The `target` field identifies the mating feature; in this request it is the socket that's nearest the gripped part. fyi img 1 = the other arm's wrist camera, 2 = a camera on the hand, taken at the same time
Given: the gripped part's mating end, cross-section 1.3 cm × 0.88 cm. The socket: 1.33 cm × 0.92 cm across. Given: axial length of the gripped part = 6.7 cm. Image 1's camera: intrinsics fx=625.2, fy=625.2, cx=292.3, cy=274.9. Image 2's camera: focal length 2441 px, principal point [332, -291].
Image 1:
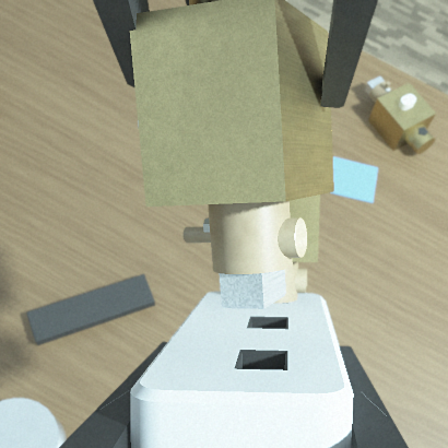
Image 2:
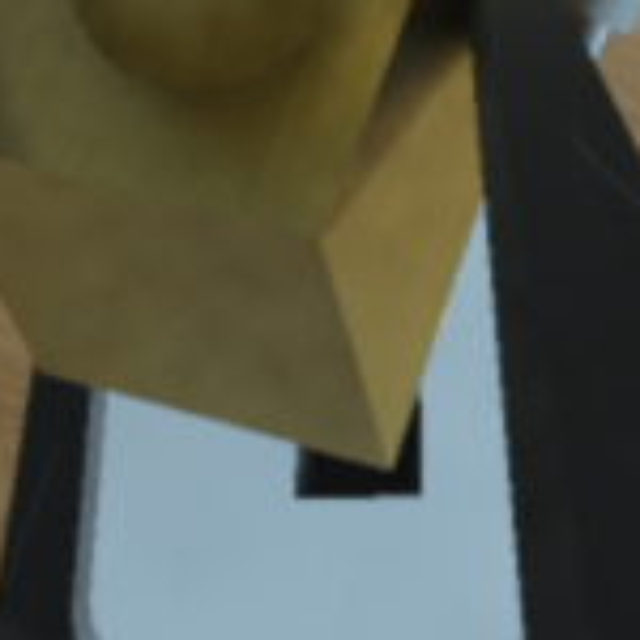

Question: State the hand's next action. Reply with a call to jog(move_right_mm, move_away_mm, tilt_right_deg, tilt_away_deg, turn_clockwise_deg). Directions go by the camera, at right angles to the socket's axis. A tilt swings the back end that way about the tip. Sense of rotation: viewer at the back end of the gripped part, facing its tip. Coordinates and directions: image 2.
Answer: jog(1.7, -0.3, 5, 1, -19)
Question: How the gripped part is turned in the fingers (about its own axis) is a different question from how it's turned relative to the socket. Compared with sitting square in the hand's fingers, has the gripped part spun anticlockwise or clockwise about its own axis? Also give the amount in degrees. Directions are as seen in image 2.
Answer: 18 degrees clockwise
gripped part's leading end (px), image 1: [255, 301]
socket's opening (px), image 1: [262, 359]
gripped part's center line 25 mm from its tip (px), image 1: [246, 176]
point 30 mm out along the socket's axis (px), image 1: [265, 211]
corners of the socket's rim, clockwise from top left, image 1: [242, 350], [285, 351], [284, 369], [237, 368]
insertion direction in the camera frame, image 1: [-0.03, 0.99, 0.14]
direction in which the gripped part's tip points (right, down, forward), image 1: [0.05, 0.98, 0.17]
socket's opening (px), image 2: [359, 414]
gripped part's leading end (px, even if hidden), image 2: [329, 346]
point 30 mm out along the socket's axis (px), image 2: [336, 231]
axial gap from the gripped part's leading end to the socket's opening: 11.9 mm
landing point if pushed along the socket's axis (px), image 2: [338, 413]
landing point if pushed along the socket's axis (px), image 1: [254, 358]
